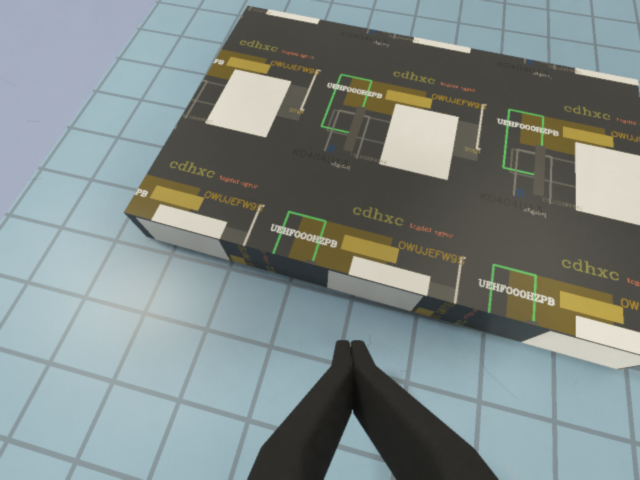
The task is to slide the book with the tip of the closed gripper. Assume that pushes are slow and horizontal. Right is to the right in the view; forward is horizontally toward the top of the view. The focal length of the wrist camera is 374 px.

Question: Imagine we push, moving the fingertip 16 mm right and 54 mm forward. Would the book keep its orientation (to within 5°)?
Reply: Yes
